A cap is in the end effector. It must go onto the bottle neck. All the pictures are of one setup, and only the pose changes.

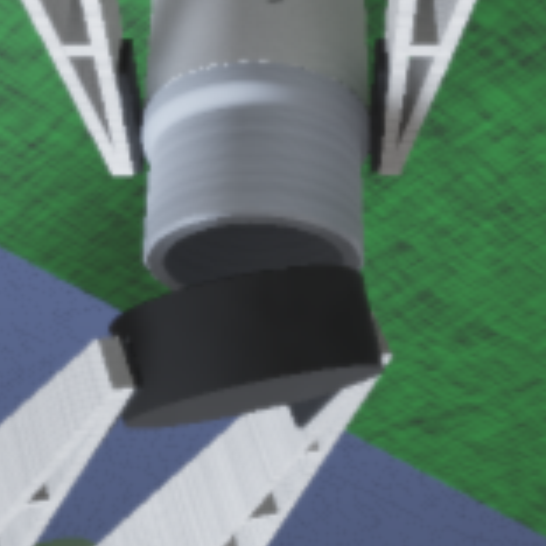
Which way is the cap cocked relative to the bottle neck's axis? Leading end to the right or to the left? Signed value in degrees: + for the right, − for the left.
-12.6

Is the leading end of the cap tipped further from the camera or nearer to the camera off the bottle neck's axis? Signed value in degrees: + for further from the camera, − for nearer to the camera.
-12.4

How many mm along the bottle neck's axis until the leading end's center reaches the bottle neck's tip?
6.1 mm

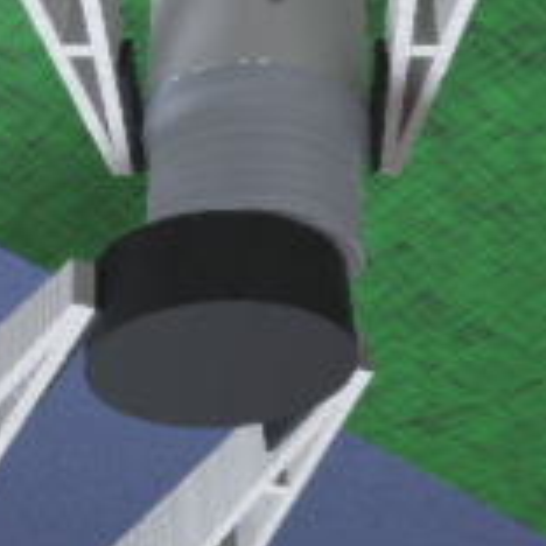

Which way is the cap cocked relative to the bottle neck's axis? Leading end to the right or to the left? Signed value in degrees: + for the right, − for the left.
-3.9

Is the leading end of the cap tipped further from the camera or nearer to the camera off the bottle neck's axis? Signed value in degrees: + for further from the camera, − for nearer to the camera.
6.6

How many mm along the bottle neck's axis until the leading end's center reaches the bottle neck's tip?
4.1 mm

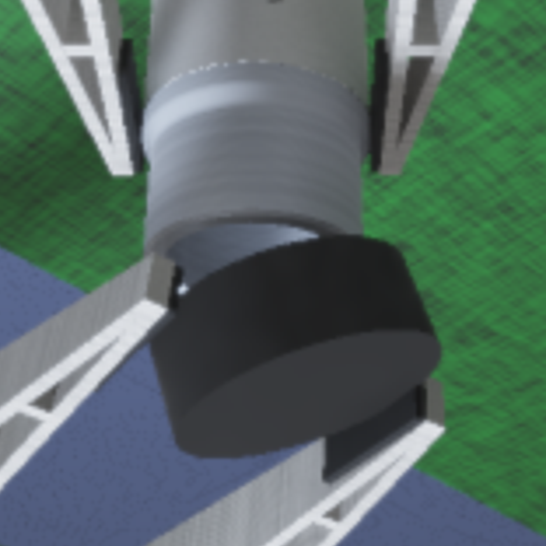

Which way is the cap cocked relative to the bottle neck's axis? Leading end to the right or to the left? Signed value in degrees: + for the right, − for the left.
-18.0

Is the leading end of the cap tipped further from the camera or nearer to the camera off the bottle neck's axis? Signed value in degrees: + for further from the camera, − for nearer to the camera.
1.1

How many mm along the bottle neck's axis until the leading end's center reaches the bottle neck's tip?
9.3 mm

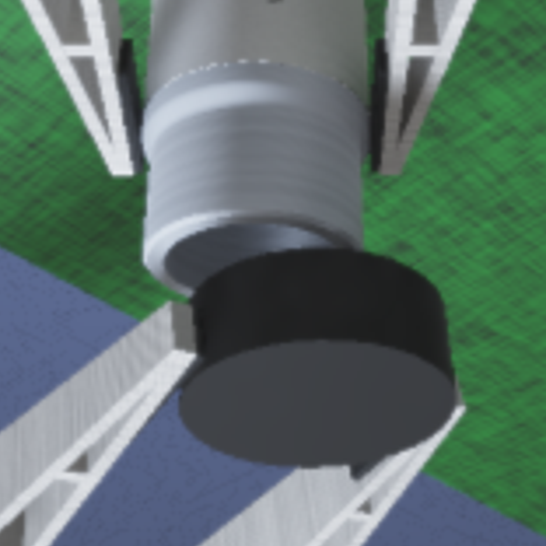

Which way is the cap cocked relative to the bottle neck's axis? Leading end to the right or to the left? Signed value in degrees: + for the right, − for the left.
-1.1

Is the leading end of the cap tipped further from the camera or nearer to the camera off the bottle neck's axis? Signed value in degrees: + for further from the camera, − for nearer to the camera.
8.1

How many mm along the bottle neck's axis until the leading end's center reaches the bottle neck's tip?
9.3 mm

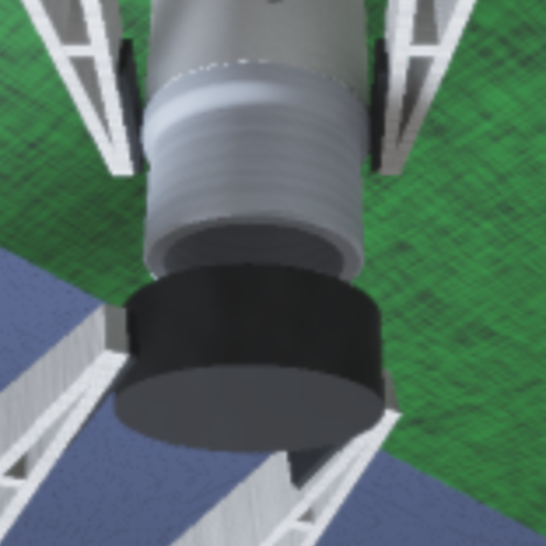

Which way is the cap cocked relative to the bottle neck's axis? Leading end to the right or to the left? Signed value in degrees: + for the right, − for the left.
0.0

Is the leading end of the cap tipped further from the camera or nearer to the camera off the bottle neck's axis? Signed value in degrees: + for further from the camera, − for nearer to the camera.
0.0

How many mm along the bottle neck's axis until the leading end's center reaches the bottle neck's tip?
8.5 mm

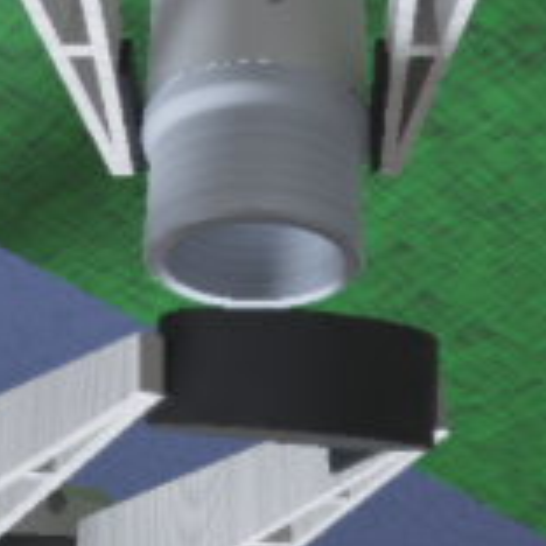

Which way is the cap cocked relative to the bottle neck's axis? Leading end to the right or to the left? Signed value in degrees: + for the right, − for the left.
4.5

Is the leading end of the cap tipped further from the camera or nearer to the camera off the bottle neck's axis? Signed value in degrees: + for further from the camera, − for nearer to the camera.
-14.5

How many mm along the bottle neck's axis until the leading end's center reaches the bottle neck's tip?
14.8 mm

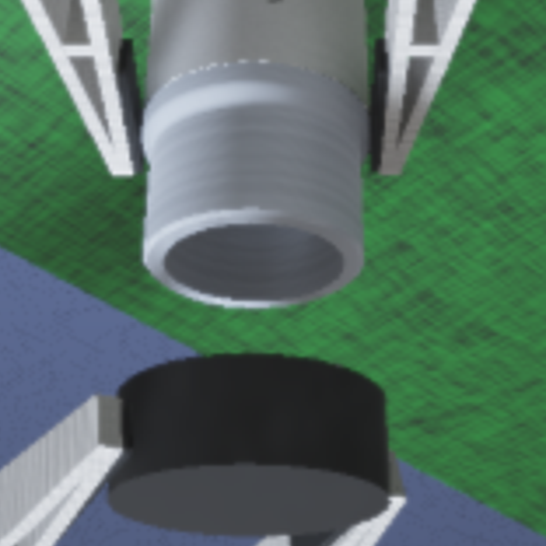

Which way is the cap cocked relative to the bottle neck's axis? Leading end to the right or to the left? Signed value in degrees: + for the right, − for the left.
0.0

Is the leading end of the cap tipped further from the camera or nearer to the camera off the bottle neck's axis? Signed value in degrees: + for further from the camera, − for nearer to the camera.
0.0

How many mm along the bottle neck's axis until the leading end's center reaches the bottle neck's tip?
20.6 mm

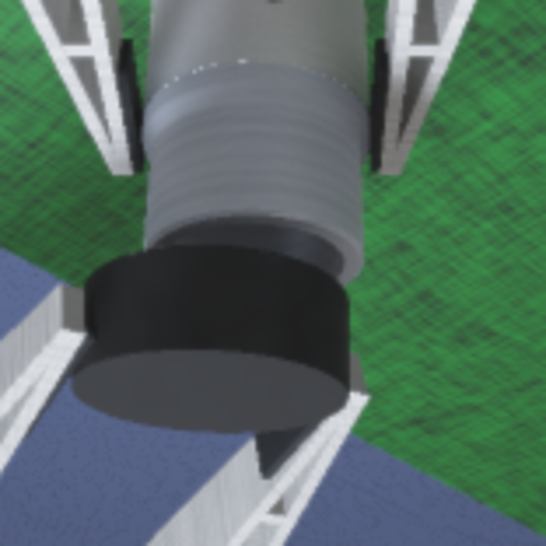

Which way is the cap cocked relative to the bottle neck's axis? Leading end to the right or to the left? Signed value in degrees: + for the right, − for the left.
1.3

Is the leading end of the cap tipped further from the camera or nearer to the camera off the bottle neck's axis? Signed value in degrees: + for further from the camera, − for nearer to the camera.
-2.2

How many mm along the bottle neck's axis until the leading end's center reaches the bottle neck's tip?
7.5 mm
